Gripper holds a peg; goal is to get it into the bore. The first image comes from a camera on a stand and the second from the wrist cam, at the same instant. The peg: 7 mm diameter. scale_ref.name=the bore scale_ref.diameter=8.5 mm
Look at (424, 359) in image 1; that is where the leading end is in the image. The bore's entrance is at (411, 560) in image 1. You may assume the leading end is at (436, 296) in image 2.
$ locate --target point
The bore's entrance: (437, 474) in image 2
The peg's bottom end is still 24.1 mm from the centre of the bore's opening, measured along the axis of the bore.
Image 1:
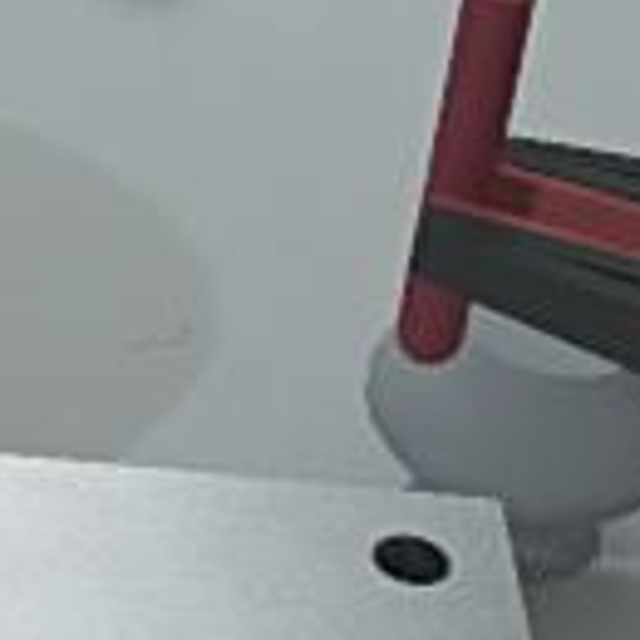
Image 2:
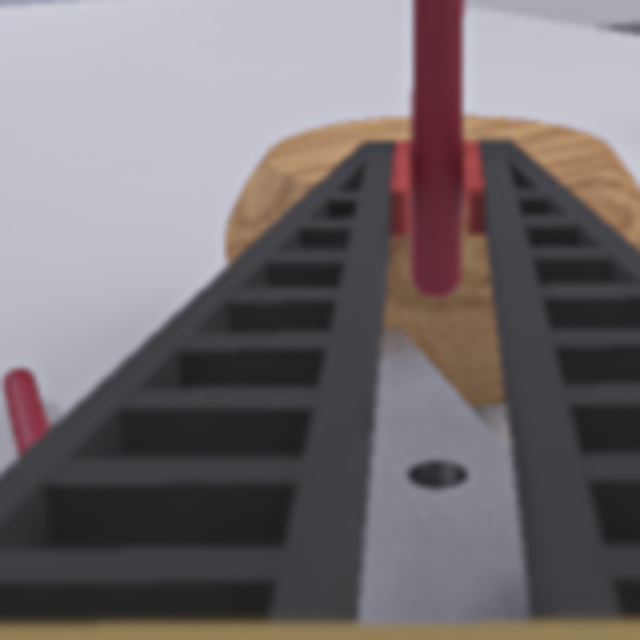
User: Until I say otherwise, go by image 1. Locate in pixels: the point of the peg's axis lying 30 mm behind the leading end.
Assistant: (477, 102)

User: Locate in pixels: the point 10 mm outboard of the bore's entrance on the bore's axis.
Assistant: (430, 482)

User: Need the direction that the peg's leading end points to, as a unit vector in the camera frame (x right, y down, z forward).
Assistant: [-0.17, 0.88, 0.44]

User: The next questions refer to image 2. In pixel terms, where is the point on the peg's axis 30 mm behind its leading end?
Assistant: (437, 78)

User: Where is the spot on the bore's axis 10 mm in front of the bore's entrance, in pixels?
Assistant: (436, 405)

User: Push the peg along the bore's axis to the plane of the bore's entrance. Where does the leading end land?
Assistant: (437, 462)

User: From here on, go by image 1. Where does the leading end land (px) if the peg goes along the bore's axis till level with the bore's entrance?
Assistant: (379, 550)

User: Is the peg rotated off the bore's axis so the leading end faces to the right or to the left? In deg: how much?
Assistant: Right, 1°

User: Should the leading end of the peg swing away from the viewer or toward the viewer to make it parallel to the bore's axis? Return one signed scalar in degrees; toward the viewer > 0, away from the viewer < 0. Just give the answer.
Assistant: -1

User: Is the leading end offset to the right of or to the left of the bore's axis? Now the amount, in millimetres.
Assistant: Left, 3.4 mm
